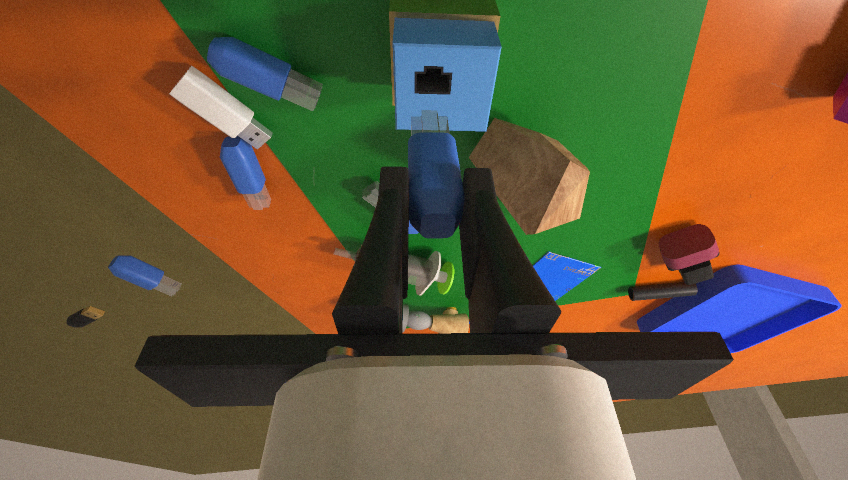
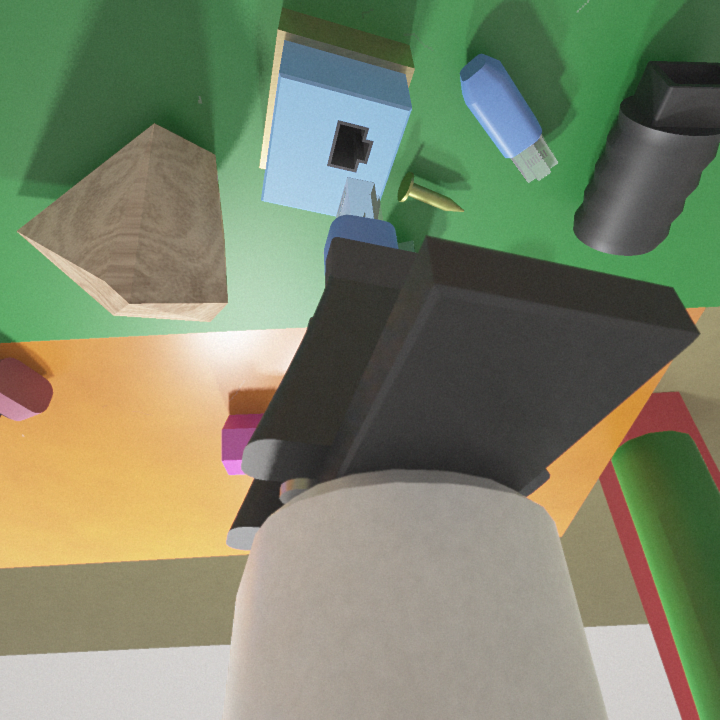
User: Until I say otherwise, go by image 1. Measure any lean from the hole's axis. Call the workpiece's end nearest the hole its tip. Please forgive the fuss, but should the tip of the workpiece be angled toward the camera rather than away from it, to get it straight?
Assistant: Yes
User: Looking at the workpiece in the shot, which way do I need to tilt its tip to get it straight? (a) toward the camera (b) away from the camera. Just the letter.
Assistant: a
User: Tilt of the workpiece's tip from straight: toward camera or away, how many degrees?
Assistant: Away, 3°
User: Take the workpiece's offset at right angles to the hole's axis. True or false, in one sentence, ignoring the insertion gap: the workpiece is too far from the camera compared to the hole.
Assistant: False, it is not too far from the camera.
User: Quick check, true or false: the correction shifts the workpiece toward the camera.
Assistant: False
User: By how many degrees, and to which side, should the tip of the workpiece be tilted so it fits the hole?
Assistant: 2° to the right
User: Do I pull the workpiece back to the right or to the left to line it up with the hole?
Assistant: right
